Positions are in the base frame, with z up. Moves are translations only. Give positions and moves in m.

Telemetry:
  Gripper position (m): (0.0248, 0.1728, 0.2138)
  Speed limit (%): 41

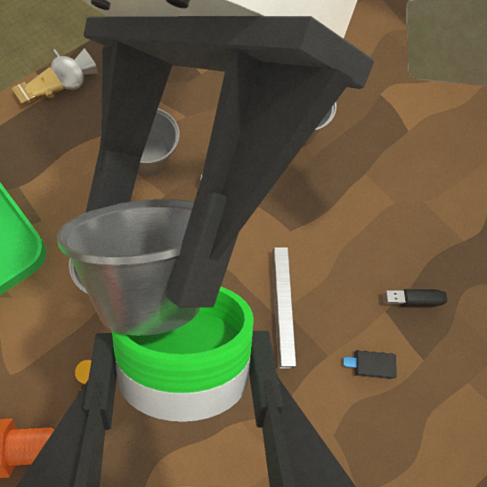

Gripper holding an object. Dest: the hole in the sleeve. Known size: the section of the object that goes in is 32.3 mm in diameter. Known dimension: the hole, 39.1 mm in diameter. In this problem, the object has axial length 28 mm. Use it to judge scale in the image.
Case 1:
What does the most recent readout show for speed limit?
41%
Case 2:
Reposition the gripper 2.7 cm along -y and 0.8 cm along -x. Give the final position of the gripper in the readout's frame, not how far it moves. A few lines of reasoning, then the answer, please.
Now at (0.0248, 0.1728, 0.2138)
Move by (-0.0080, -0.0270, 0.0000)
x: 0.0248 - 0.0080 = 0.0168
y: 0.1728 - 0.0270 = 0.1458
z: 0.2138 + 0.0000 = 0.2138
Answer: (0.0168, 0.1458, 0.2138)
